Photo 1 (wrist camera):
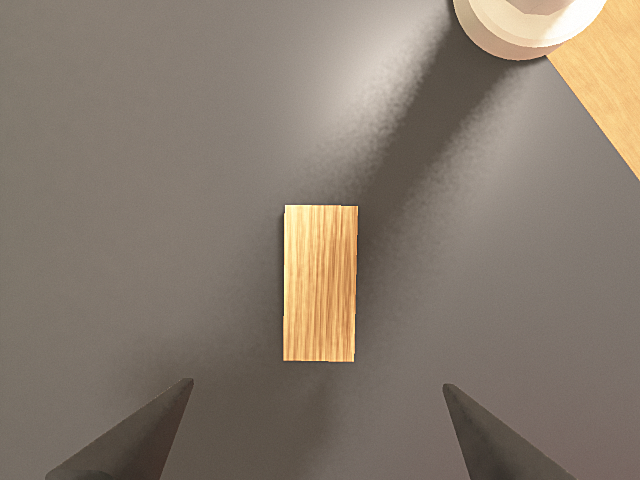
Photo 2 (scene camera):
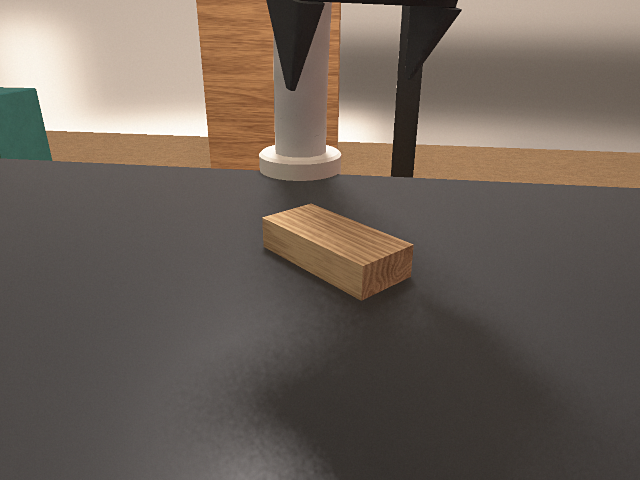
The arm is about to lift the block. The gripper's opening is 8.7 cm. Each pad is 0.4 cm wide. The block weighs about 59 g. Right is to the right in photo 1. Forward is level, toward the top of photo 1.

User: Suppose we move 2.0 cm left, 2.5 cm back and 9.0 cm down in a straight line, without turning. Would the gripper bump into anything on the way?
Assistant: No.
